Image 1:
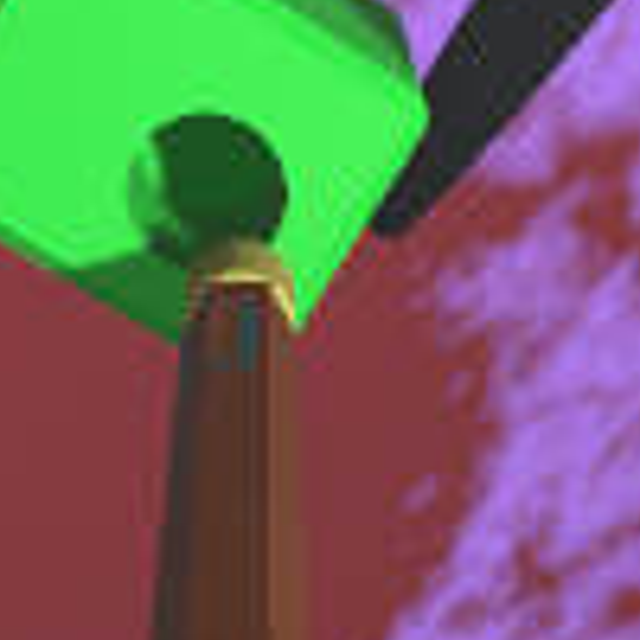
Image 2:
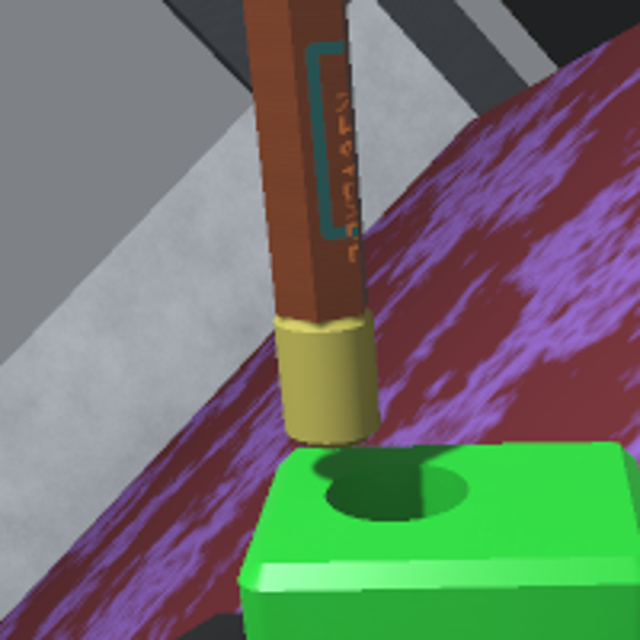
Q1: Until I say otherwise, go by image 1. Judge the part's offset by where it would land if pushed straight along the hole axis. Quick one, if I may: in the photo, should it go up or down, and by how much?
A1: Up, 8.5 mm
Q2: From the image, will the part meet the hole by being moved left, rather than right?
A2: Yes
